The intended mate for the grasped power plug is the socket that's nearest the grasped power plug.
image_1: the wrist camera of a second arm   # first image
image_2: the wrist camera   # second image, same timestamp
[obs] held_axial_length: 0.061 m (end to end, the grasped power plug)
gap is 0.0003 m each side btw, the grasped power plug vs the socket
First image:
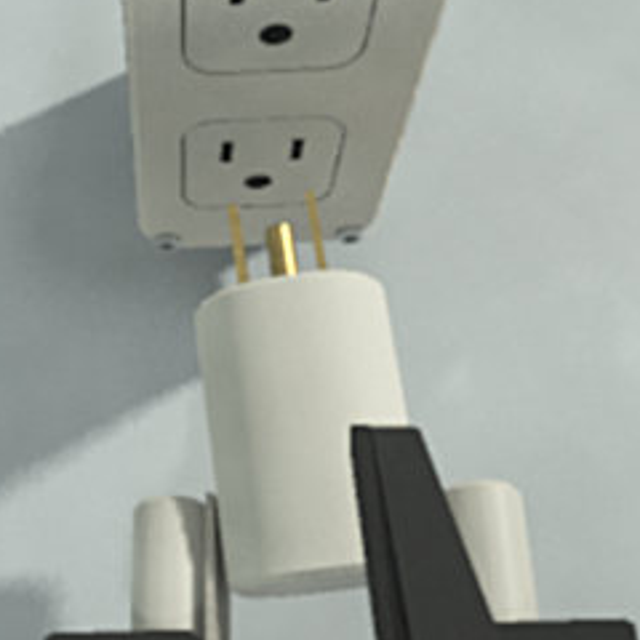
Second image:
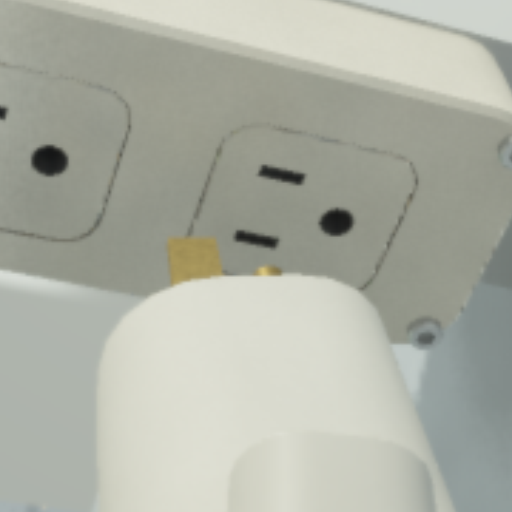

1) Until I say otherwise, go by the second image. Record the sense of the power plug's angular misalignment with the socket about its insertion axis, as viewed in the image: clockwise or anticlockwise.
anticlockwise
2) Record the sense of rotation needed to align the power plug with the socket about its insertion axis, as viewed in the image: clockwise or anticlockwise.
clockwise
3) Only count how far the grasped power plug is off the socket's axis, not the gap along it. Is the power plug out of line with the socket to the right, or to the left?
left
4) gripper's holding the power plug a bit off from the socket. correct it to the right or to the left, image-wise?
to the right
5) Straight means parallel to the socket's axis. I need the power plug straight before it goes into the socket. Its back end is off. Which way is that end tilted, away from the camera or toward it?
Toward the camera.
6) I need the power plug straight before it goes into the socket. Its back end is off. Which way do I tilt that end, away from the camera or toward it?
Away from the camera.
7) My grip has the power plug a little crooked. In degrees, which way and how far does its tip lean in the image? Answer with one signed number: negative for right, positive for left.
6.7°
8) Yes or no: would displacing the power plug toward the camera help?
No
